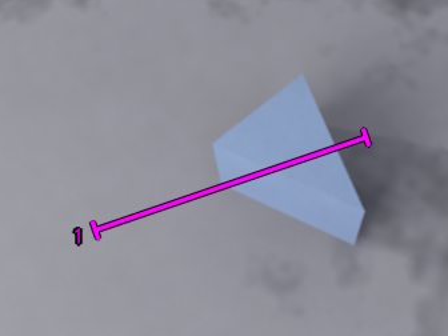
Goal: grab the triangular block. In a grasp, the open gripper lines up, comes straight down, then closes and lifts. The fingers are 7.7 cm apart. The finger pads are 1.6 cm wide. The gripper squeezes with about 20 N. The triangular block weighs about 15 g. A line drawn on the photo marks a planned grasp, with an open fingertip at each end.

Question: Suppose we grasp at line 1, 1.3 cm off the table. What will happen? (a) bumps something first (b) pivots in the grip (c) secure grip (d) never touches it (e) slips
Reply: c
